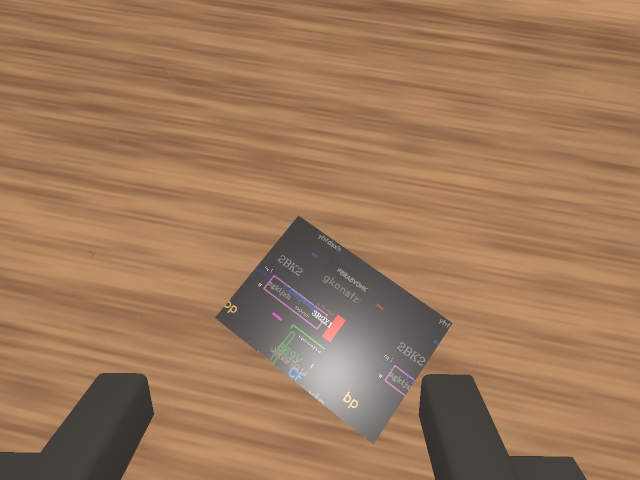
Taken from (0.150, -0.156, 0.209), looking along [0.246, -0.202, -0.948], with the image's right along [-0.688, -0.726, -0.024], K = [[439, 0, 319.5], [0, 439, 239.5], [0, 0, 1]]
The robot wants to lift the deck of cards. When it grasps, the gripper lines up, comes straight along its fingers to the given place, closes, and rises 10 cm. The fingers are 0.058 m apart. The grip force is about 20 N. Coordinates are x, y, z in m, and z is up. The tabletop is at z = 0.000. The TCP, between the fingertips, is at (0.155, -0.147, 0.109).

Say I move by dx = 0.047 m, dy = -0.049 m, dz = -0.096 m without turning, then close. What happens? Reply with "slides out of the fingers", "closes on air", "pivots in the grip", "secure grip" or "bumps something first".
slides out of the fingers

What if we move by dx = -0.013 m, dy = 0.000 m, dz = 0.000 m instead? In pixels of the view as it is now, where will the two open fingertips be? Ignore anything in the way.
(188, 443) and (467, 445)

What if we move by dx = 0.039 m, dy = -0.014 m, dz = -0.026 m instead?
(143, 260) and (335, 259)

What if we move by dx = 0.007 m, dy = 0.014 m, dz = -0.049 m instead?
(164, 407) and (345, 408)

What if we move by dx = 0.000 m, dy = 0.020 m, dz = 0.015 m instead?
(30, 476) and (359, 479)

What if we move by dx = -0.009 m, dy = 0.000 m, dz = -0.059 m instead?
(234, 413) and (406, 414)

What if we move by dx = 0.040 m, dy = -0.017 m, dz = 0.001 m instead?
(108, 220) and (344, 219)

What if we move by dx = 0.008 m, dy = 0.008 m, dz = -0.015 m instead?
(130, 390) and (362, 391)

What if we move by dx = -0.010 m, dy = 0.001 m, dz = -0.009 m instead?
(190, 430) and (442, 431)
